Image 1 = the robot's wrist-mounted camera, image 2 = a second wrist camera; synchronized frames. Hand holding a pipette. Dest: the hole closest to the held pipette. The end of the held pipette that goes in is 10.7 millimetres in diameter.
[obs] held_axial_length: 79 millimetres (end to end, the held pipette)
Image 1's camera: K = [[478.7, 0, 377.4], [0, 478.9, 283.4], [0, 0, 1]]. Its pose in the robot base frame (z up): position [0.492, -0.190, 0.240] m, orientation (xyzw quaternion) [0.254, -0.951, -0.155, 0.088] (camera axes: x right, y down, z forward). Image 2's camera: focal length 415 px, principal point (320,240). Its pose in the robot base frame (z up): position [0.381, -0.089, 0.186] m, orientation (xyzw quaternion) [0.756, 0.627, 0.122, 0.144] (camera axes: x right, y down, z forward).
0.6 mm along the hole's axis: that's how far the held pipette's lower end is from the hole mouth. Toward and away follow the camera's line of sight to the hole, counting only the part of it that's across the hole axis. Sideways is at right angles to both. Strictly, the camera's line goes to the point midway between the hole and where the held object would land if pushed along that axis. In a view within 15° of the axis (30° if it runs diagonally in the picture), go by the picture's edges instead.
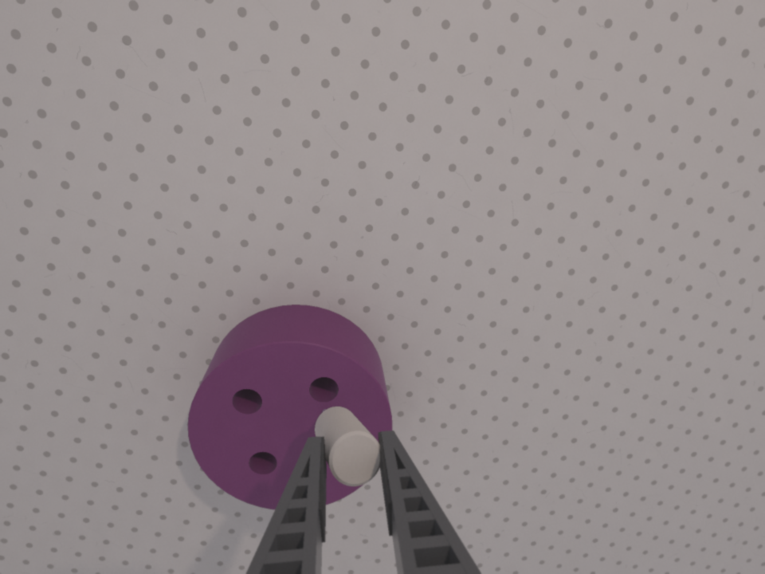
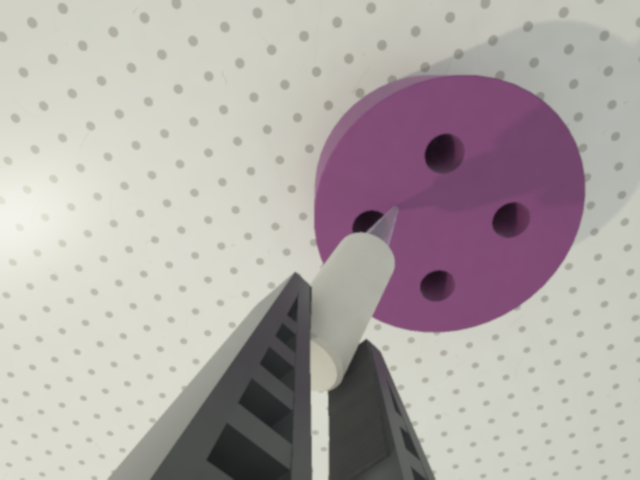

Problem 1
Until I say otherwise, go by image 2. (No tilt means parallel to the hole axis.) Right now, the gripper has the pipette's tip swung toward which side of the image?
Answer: Right

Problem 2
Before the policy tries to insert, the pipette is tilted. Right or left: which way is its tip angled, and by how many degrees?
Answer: Right, 24.6 degrees

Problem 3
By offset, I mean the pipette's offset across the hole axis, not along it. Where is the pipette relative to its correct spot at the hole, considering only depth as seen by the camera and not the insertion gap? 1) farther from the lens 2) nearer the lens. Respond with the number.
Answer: 2

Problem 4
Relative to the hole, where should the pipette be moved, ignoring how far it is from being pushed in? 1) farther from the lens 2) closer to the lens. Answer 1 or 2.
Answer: 1
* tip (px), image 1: (325,411)
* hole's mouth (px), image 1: (323,389)
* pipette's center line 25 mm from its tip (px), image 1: (332,422)
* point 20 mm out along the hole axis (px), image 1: (323,415)
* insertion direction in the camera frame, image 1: [-0.09, -0.34, 0.94]
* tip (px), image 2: (395,208)
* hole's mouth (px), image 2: (370,228)
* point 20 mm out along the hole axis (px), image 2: (378,249)
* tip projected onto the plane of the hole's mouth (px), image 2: (395,208)
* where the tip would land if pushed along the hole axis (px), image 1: (325,410)

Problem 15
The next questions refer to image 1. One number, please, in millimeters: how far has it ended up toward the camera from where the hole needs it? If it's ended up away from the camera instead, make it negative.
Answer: -11.3 mm

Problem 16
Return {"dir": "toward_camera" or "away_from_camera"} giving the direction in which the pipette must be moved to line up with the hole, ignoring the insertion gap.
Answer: {"dir": "toward_camera"}
